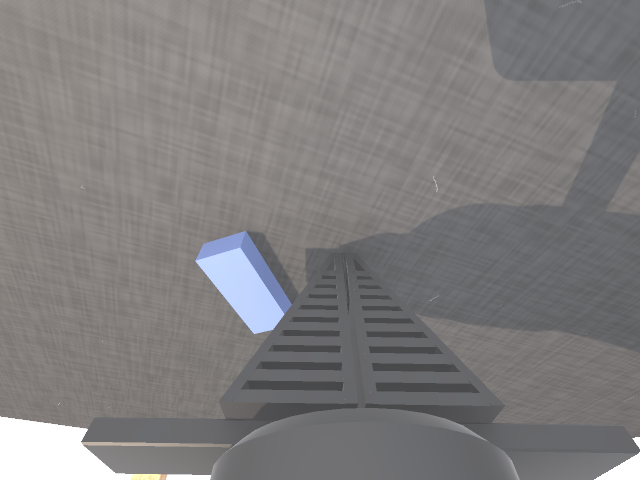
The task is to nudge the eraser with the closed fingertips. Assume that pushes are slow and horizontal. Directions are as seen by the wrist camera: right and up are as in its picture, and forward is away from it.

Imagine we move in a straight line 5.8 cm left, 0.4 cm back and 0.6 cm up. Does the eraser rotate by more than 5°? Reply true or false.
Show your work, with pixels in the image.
The push goes from (342, 263) to (205, 251).
In the image, it goes mostly left.
The center of mass is at (250, 286).
The push's line passes above the center of mass.
Pushing left, above the center of mass, turns it counterclockwise.
Answer: true
